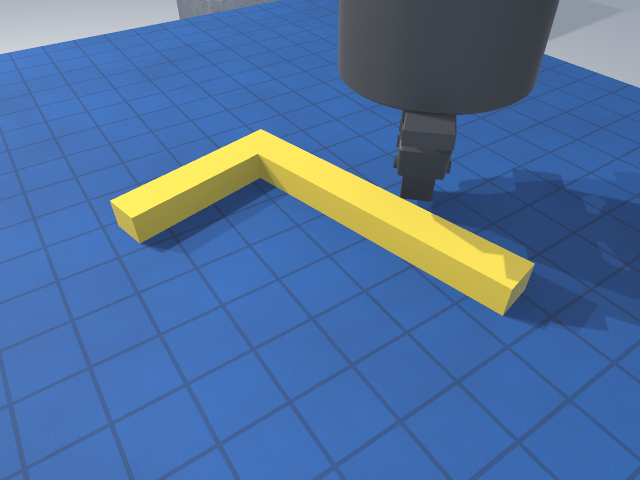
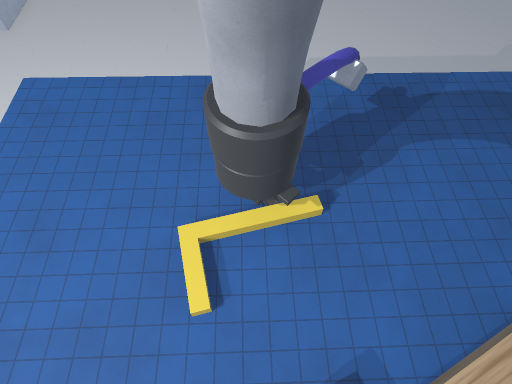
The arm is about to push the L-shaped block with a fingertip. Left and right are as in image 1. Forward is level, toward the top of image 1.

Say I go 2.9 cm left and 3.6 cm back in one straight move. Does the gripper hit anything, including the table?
Yes
